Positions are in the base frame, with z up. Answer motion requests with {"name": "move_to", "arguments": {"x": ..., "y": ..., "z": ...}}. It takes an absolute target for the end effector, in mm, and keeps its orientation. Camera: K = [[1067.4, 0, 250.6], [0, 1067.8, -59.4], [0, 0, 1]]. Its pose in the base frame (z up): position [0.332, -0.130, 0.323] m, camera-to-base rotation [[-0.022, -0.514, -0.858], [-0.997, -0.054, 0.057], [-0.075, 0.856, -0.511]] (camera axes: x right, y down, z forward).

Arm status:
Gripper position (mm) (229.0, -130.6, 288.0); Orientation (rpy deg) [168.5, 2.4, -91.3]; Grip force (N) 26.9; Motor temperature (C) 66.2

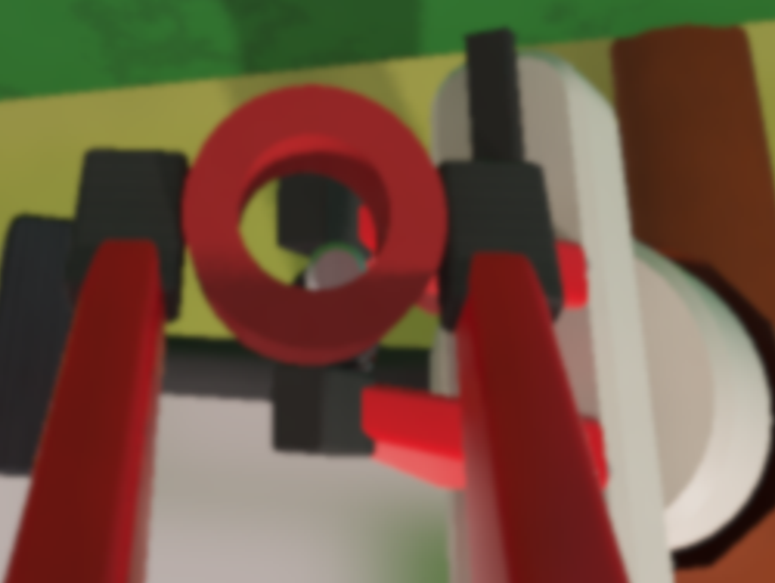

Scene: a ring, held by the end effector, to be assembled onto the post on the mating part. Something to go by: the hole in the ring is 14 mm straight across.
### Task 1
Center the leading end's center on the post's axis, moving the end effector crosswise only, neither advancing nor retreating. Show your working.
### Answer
Now at (229.0, -130.6, 288.0)
Move by (0.0, -3.3, 1.4)
x: 229.0 + 0.0 = 229.0
y: -130.6 - 3.3 = -133.9
z: 288.0 + 1.4 = 289.4
Final answer: {"name": "move_to", "arguments": {"x": 229.0, "y": -133.9, "z": 289.4}}
